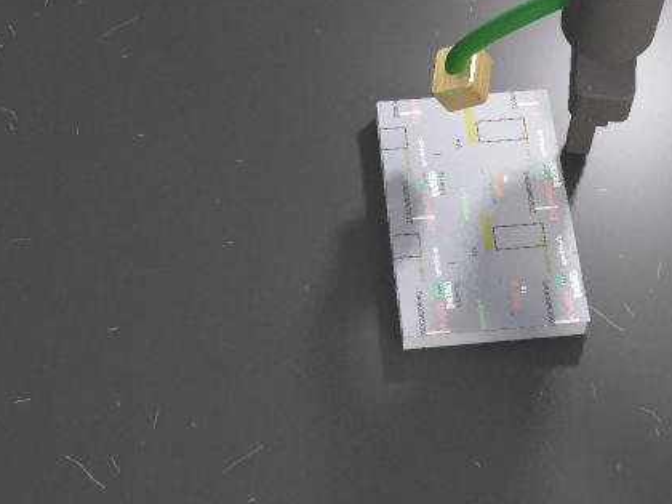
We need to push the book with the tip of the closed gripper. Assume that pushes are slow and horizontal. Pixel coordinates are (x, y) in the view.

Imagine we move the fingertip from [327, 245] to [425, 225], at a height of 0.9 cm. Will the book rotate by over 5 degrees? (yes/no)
no
